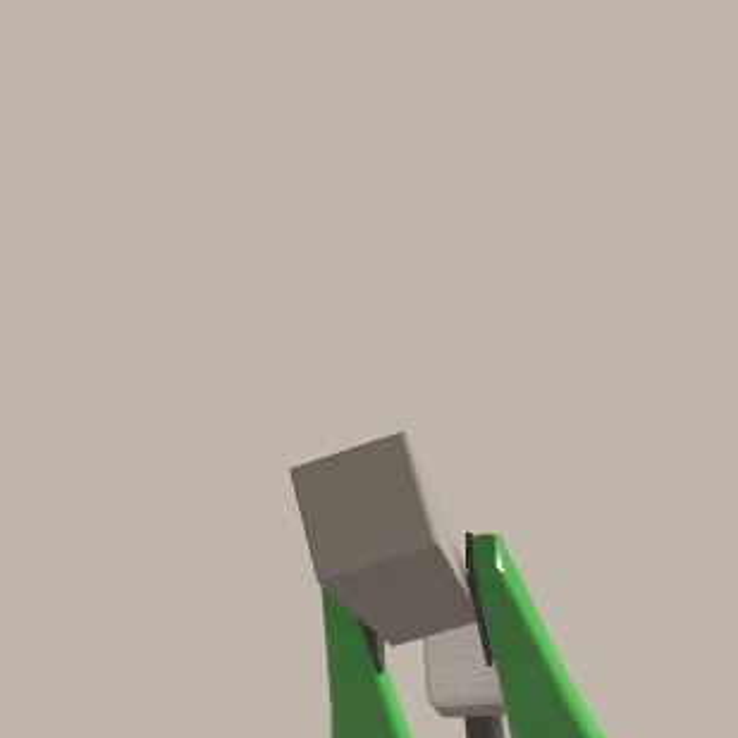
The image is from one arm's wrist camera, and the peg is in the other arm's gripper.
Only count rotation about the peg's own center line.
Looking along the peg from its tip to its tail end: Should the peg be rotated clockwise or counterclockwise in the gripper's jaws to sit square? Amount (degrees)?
Clockwise, 12°
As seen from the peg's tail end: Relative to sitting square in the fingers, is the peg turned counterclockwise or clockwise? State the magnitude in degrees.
Clockwise, 12°
